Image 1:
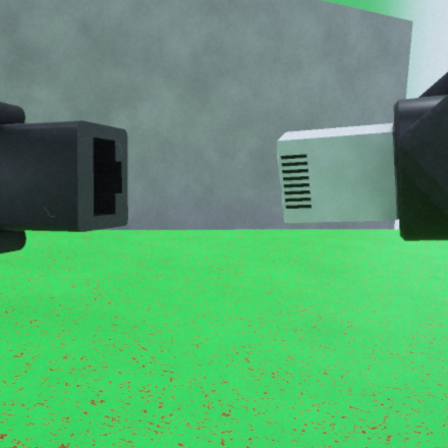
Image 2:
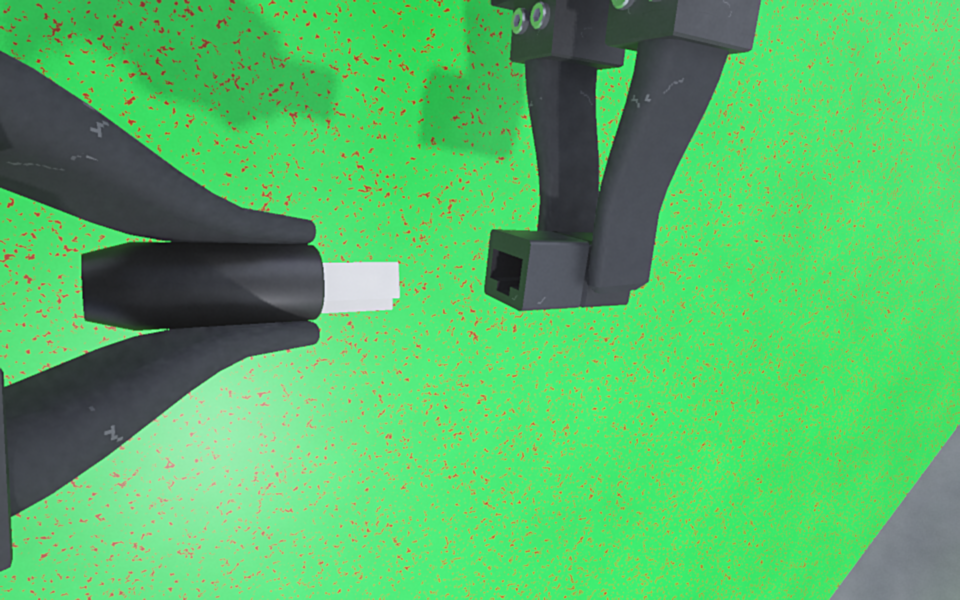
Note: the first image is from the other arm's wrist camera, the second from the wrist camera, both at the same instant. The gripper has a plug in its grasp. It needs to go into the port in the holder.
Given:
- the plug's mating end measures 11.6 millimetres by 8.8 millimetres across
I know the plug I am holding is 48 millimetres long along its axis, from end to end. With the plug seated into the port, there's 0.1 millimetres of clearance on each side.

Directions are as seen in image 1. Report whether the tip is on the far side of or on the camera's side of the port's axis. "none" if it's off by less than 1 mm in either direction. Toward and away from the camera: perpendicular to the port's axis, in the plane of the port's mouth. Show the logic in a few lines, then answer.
Image 1: tip at (284, 176), port at (104, 177)
Image 2: tip at (386, 281), port at (505, 268)
Let g be the gap along the axis, d the offset away from image 1's camera, and s the offset downward in image 1
s ≈ 0.3 mm
In image 1 it looks 25.1 mm out along the axis: 0.87 g + 0.49 d = 25.1
In image 2 it looks 2.2 mm across the axis (down is positive): 0.98 d - 0.21 s = 2.2
Solving: g = 27.6 mm, d = 2.3 mm
Answer: far side
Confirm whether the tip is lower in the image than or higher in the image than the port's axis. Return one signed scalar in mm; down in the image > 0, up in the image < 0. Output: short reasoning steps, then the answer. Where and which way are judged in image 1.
Tip at (284, 176), port at (104, 177)
Gap along the axis ≈ 27.5 mm
Pushed straight in, it lands at (112, 178)
Its miss has a component of 1.7 px down in the image
Scale that way ≈ 6.37 px/mm
Offset = 1.7 / 6.37 = 0.3 mm
Answer: 0.3
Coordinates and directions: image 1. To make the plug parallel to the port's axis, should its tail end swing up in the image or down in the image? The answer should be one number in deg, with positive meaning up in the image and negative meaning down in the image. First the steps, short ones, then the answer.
Tip at (284, 176)
10 mm back along its center line: (357, 172)
If it were straight, that would be at (357, 176)
The difference has a component of 3.2 px up in the image
At about 7.39 px/mm, that's 3.2 / 7.39 = 0.4 mm
Its tail end leans asin(0.4 / 10) = 2° that way, so its tip points down in the image
Answer: -2
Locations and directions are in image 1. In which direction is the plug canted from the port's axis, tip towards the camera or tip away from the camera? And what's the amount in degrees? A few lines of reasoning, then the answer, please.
Tip at (284, 176)
10 mm back along its center line: (357, 172)
If it were straight, that would be at (357, 176)
The difference has a component of 0.0 px towards the camera
At about 0.51 px/mm, that's 0.0 / 0.51 = 0.0 mm
Its tail end leans asin(0.0 / 10) = 0° that way
Answer: 0 degrees
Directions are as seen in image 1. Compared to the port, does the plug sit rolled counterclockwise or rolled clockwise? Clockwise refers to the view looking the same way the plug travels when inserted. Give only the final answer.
counterclockwise
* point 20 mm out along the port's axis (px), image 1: (228, 175)
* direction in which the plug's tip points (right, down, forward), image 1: [-0.93, 0.04, 0.36]
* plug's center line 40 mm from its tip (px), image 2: (148, 286)
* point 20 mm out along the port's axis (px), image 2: (423, 269)
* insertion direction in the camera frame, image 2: [0.86, -0.04, 0.51]
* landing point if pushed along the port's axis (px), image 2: (503, 278)
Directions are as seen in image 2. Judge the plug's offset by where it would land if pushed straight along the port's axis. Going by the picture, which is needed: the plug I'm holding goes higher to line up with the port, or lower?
higher
